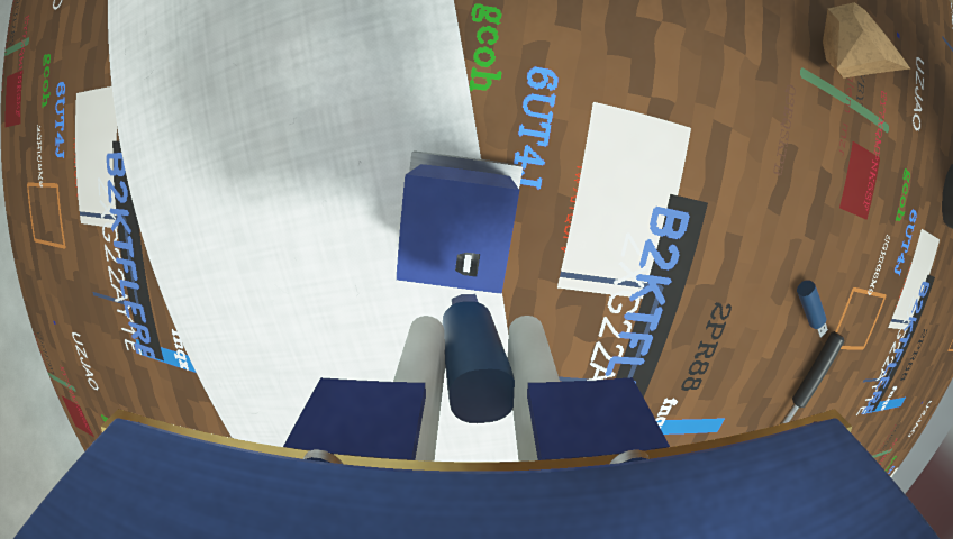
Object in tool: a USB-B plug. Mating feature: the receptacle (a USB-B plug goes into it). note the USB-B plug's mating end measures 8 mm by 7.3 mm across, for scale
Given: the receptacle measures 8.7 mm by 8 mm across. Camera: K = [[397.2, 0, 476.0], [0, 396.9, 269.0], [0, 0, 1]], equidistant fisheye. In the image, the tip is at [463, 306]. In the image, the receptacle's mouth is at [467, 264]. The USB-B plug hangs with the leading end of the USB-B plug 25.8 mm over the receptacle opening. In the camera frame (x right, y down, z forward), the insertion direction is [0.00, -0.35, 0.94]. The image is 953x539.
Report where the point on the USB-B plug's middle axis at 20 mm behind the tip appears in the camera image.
[469, 336]

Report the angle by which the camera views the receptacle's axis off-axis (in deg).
20

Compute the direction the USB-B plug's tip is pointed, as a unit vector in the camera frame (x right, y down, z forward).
[-0.11, -0.28, 0.95]

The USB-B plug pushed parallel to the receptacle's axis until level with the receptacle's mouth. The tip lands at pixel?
[465, 275]

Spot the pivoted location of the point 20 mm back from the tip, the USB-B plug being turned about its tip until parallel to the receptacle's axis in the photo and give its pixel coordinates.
[461, 340]

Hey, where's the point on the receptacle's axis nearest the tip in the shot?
[465, 293]

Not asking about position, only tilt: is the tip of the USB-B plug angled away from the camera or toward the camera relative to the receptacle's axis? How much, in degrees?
4° away

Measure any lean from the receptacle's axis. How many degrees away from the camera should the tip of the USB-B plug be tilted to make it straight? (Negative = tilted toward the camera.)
-4°

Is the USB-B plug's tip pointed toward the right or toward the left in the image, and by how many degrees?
Toward the left, 6°

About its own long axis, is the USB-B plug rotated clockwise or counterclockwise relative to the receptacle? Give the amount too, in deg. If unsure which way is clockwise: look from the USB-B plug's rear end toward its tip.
8° counterclockwise

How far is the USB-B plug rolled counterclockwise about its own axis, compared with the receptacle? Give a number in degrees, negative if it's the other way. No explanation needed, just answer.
8

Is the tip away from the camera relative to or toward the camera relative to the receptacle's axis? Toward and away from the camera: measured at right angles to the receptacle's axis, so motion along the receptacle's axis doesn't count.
Away
